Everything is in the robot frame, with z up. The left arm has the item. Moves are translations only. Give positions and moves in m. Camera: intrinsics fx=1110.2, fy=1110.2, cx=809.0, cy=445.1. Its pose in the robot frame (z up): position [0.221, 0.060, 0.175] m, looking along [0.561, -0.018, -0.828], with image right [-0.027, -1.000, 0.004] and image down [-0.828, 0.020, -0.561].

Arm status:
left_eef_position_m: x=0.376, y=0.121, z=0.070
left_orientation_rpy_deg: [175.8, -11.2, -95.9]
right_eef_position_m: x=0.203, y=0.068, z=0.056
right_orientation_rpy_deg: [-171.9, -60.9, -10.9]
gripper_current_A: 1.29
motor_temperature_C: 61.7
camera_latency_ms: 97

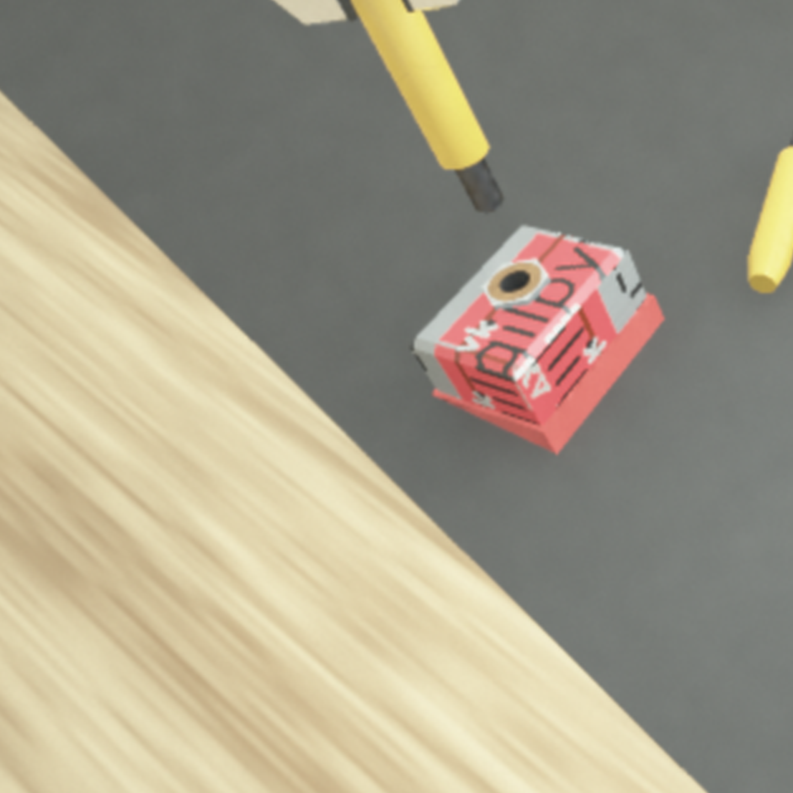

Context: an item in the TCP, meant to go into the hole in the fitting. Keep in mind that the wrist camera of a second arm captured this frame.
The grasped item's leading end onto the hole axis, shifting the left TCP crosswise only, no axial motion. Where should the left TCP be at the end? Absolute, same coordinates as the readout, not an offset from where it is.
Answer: x=0.373, y=0.122, z=0.070
